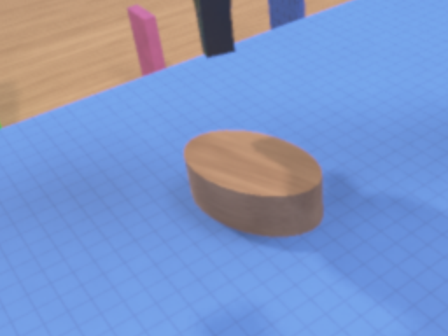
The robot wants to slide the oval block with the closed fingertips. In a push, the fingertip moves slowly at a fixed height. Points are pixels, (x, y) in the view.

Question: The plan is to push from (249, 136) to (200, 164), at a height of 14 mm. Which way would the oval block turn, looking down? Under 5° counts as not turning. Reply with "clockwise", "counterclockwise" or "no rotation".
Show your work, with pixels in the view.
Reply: In the view, it goes mostly left.
The center of mass is at (253, 181).
The push's line passes above the center of mass.
Pushing left, above the center of mass, turns it counterclockwise.
Answer: counterclockwise
